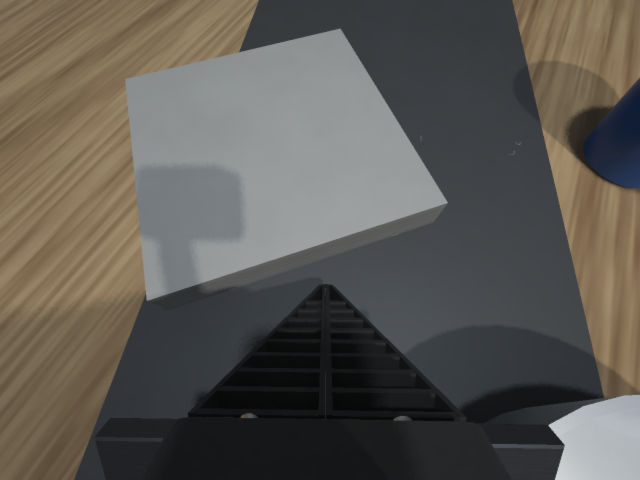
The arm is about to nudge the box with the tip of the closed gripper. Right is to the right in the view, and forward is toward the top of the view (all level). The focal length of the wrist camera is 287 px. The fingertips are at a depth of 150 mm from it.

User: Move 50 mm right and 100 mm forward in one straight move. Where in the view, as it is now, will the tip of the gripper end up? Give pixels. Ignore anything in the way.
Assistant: (400, 144)

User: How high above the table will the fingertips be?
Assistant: 10 mm

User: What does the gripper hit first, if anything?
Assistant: The box

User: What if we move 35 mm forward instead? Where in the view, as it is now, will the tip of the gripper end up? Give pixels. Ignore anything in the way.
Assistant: (325, 235)
